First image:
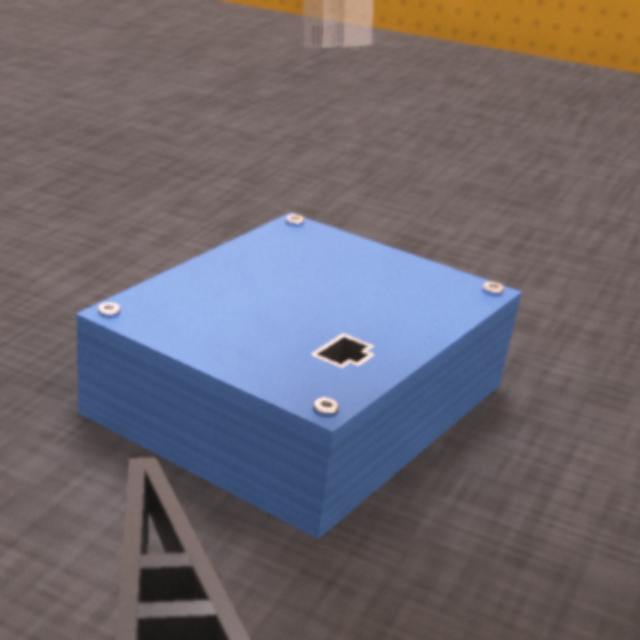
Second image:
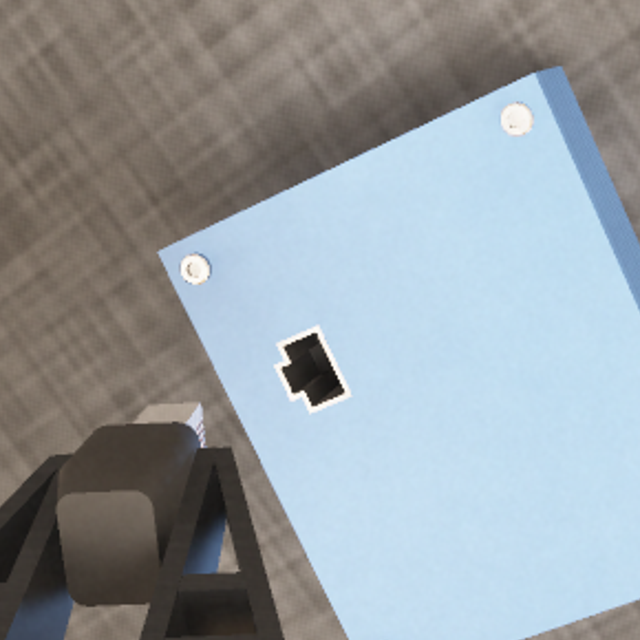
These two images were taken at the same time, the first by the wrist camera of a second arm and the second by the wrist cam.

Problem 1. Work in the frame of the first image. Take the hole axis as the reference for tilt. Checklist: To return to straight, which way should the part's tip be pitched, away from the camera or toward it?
The tip should be pitched 10° away from the camera.
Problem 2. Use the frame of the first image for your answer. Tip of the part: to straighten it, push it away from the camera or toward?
Away
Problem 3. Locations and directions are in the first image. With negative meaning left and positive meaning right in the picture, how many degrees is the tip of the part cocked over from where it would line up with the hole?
6°
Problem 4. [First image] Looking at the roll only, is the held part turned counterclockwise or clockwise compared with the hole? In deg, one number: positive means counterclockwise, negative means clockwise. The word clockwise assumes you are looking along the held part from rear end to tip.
-22
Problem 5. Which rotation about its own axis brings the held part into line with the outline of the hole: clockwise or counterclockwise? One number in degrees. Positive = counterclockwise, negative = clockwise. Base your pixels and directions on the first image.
+22
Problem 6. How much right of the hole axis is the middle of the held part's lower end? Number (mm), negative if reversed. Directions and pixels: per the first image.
-9.0
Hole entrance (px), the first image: (342, 350)
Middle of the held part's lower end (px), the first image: (337, 47)
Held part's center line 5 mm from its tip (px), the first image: (338, 20)
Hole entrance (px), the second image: (314, 369)
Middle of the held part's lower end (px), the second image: (179, 447)
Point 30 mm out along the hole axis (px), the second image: (251, 418)
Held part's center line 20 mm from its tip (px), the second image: (140, 504)
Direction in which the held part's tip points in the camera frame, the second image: [0.01, -0.27, 0.96]
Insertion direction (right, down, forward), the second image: [0.20, -0.25, 0.95]
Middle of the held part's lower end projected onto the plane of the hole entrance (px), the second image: (341, 329)
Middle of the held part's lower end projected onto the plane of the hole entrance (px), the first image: (303, 345)
